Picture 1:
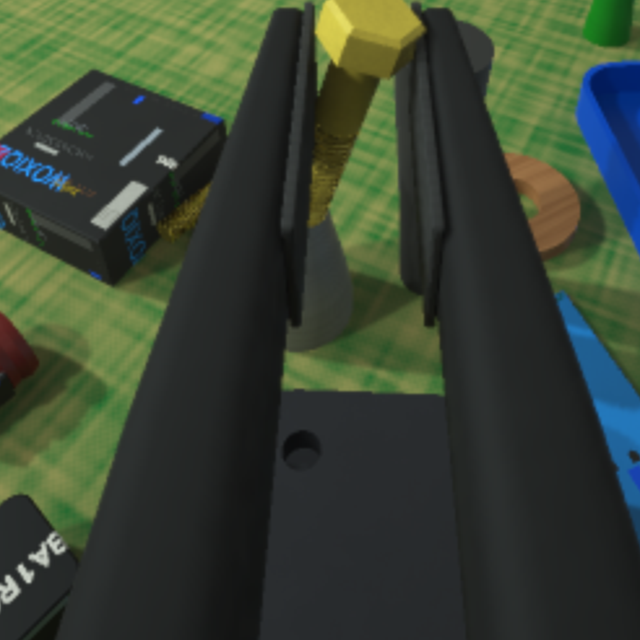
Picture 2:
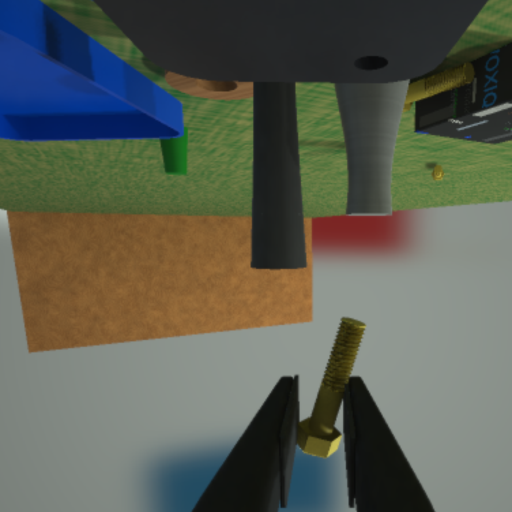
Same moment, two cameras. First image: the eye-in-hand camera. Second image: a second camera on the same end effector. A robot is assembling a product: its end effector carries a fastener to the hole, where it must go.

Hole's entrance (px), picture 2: [370, 63]
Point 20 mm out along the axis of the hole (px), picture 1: [296, 398]

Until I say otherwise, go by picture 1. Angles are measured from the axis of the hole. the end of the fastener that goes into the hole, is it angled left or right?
left

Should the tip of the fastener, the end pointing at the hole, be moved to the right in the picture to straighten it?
Yes

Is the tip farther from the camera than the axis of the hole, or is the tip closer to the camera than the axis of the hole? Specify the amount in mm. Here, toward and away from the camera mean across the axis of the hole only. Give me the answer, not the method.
Farther, 7.2 mm

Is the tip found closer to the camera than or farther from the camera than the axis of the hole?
Farther

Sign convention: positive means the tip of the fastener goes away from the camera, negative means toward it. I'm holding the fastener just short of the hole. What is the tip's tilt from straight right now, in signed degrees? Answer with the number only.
3

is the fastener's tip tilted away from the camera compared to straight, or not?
yes
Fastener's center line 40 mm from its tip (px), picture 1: [374, 20]
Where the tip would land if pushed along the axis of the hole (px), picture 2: [357, 75]
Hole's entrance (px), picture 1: [301, 450]
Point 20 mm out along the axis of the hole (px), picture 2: [369, 151]
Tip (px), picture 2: [354, 321]
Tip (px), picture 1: [303, 209]
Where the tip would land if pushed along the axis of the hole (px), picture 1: [316, 414]
